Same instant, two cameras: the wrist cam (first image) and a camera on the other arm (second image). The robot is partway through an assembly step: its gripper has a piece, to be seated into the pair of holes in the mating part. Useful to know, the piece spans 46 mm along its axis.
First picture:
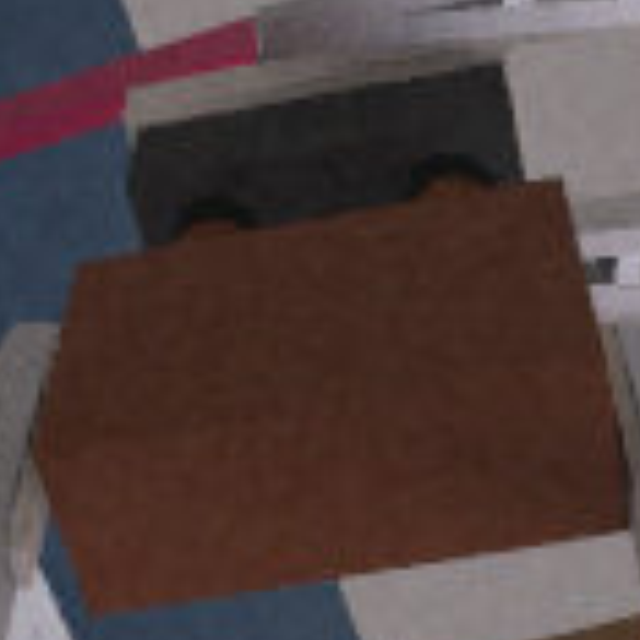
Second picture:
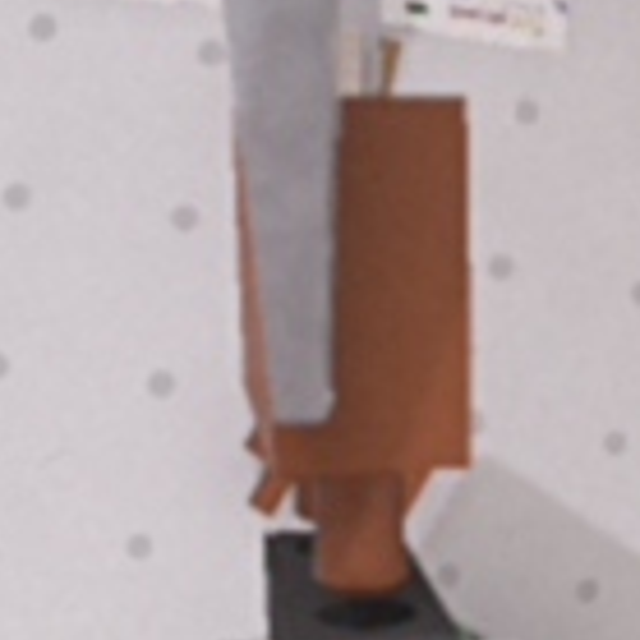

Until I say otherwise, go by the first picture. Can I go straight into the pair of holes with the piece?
Yes. It's lined up and straight, so push it straight in.
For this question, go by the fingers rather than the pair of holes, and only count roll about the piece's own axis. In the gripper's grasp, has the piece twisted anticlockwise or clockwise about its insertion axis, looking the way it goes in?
Anticlockwise
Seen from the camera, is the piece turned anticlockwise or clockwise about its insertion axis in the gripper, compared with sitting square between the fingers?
Anticlockwise
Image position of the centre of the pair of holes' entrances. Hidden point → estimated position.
(332, 216)
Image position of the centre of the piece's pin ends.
(334, 234)
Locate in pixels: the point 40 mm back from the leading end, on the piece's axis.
(334, 455)
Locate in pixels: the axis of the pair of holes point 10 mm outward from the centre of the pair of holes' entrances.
(332, 261)
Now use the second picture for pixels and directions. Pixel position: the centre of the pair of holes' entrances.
(350, 577)
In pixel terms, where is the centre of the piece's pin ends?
(346, 546)
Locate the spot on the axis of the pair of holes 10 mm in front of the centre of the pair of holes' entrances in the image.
(347, 484)
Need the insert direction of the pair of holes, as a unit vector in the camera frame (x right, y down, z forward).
[0.03, 0.93, 0.35]
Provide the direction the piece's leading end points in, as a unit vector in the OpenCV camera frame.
[0.03, 0.93, 0.35]
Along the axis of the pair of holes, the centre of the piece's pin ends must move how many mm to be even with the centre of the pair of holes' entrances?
3.4 mm
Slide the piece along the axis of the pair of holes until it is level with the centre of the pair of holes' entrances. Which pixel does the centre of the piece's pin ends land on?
(347, 577)
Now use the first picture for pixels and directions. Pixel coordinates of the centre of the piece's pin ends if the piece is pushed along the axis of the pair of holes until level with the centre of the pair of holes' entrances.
(334, 219)
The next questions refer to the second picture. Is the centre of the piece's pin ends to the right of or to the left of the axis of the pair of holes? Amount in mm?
Left, 0.4 mm
